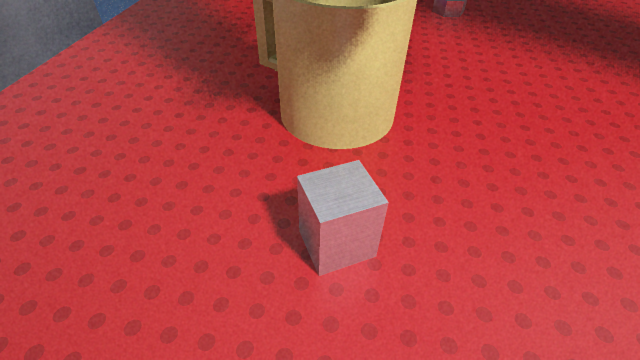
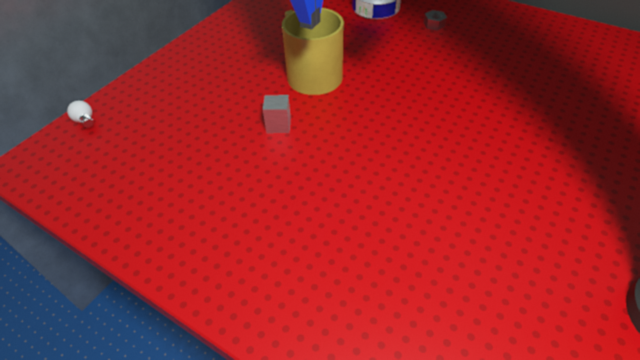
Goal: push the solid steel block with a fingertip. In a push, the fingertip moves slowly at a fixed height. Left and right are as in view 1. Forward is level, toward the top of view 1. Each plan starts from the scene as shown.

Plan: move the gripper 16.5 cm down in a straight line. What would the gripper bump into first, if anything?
The table

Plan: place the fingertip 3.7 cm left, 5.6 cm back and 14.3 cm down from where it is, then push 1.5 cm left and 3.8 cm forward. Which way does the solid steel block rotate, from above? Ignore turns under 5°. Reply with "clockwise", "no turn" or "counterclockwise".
clockwise

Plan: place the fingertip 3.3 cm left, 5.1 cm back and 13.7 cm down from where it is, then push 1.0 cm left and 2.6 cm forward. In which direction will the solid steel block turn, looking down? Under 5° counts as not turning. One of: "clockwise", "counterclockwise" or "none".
none

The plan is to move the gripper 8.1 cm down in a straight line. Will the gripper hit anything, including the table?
No
